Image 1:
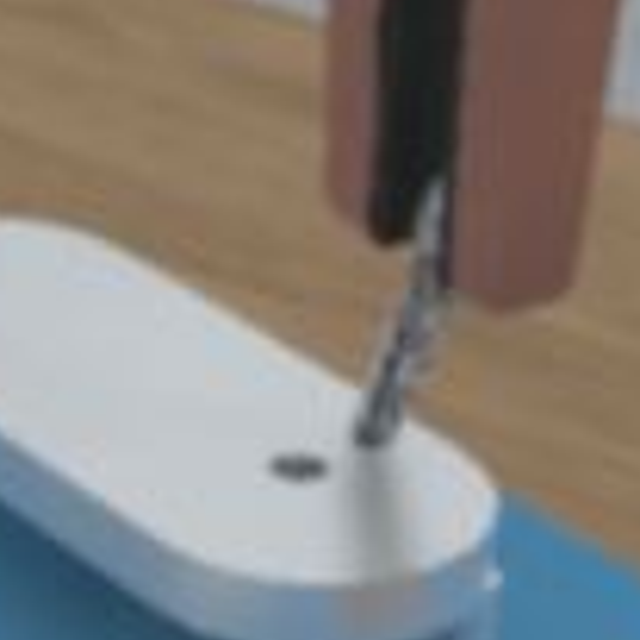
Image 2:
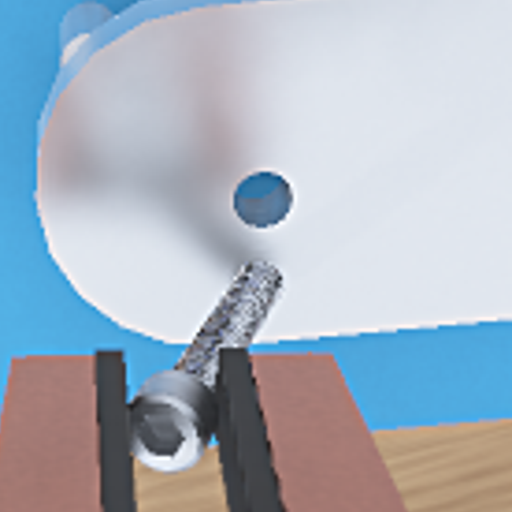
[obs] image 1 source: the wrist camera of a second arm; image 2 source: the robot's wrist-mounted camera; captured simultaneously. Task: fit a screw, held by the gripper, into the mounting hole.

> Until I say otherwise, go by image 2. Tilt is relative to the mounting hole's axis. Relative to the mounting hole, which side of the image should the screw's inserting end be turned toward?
Left
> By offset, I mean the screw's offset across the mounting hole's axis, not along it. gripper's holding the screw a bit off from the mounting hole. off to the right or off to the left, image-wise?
to the left
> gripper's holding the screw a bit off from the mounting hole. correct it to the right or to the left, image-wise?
to the right
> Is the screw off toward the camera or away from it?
away
